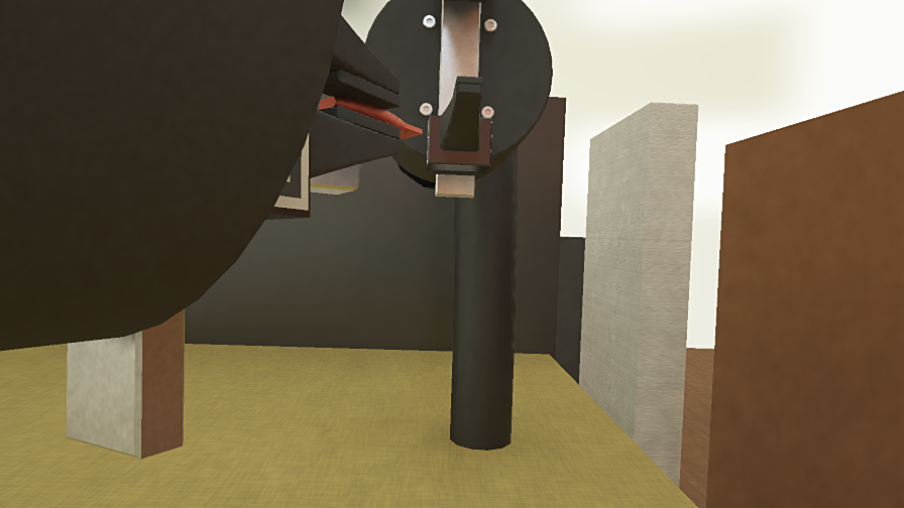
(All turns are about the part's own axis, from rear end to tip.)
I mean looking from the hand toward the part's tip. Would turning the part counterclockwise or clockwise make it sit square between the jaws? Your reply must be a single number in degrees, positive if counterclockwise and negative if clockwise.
-7
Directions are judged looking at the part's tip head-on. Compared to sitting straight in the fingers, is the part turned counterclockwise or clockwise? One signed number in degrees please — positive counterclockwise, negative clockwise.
-7
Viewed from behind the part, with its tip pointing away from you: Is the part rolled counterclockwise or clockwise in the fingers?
Counterclockwise
